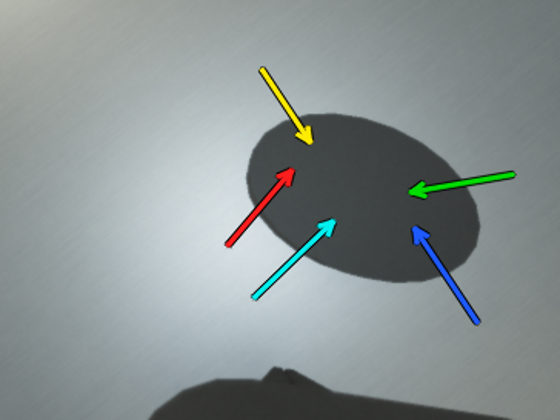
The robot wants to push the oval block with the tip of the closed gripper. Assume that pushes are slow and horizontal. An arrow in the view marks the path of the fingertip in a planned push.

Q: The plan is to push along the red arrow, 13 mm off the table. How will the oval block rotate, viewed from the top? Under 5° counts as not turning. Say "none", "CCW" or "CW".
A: CW
